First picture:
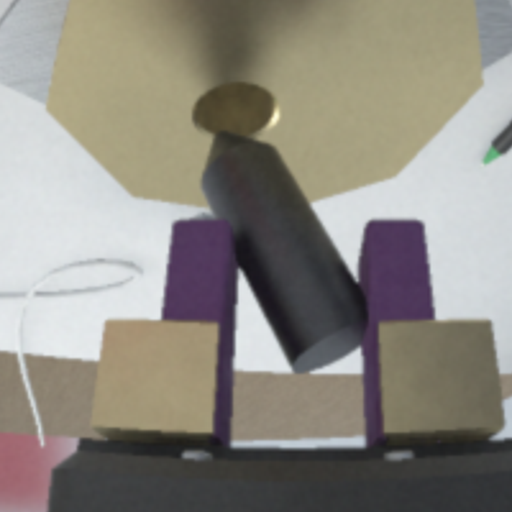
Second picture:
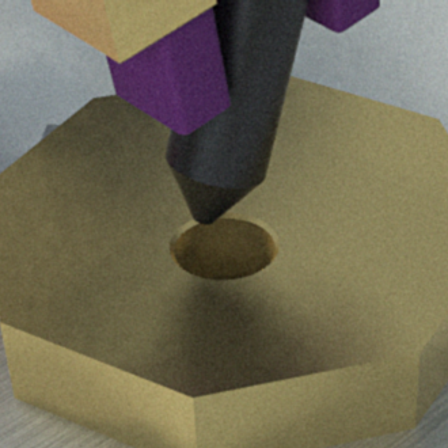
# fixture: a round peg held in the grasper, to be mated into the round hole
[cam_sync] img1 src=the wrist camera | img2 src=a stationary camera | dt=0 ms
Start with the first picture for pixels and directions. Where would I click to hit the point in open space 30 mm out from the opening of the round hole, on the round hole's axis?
(245, 199)

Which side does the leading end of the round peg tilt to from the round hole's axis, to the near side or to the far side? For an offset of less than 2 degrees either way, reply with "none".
none

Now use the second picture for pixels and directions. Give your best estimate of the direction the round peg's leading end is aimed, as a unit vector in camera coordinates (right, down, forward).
[-0.24, 0.85, 0.47]

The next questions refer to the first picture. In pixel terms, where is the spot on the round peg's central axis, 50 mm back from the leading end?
(303, 287)

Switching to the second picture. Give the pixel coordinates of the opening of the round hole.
(224, 245)

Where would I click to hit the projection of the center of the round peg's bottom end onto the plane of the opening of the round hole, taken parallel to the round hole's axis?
(205, 251)

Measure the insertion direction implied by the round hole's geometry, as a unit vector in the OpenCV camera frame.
[-0.01, 0.75, 0.66]

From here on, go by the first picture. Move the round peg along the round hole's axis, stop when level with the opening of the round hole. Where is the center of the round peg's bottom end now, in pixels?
(219, 112)

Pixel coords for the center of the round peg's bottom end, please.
(221, 136)

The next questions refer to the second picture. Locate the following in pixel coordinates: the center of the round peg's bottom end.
(203, 219)

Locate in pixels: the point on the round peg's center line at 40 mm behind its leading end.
(241, 51)

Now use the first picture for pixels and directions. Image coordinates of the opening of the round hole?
(235, 113)

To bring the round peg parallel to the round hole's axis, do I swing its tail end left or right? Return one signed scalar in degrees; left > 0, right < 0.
18.1

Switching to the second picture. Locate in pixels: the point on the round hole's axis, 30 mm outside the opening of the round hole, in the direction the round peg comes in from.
(218, 135)

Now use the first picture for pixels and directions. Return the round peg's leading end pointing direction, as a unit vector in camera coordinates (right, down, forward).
[-0.45, -0.77, 0.46]

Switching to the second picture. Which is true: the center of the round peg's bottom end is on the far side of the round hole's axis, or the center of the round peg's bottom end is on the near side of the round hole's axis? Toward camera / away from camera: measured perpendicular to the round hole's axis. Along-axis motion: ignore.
Near side

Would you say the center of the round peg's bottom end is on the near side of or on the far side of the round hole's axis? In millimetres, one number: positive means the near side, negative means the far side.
1.9
